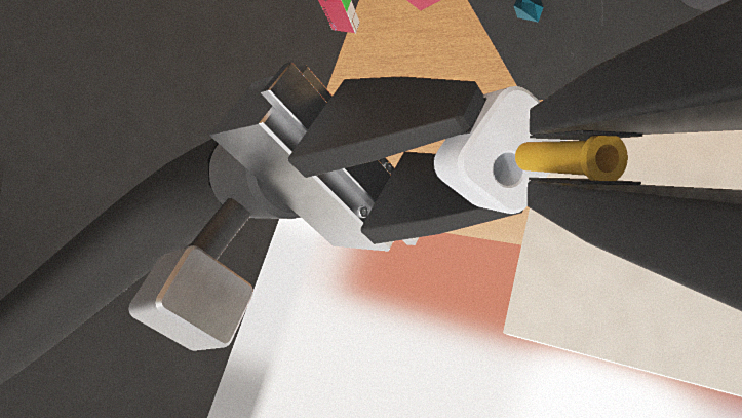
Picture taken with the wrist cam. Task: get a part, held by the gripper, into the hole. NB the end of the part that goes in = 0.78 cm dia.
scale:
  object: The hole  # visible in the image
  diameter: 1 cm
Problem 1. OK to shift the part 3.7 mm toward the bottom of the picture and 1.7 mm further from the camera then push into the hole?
Yes. It's already straight, so go ahead.
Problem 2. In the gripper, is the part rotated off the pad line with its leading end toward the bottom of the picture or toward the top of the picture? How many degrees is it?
up, 1.1°
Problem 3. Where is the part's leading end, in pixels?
x=527, y=156
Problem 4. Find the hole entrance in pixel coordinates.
x=509, y=169
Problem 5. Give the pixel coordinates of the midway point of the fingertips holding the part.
x=555, y=158
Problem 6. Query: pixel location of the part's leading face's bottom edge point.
x=527, y=170
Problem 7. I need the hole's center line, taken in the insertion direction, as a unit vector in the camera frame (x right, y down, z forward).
[-0.29, -0.04, 0.96]
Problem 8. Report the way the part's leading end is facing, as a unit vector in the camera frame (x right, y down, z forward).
[-0.31, -0.05, 0.95]
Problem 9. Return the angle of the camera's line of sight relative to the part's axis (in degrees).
31.6°
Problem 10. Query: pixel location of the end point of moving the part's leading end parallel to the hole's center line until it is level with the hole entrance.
x=504, y=156
